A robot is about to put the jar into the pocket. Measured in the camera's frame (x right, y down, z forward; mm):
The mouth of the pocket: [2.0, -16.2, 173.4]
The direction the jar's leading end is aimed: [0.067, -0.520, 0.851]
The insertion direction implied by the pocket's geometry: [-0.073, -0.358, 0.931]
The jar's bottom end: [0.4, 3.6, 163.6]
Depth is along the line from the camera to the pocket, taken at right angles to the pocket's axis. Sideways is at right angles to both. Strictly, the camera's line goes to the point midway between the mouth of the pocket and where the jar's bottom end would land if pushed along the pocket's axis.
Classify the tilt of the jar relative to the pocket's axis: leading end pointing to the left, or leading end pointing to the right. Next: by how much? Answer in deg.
Right, 10 deg

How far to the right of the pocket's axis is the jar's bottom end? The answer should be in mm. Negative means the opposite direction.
-6.1

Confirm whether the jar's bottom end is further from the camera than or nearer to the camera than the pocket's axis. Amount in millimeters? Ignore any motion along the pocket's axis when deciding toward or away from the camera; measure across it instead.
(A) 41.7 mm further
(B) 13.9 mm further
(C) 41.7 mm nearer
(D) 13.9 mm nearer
B

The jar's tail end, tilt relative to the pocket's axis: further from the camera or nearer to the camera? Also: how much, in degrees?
Further, 8 deg
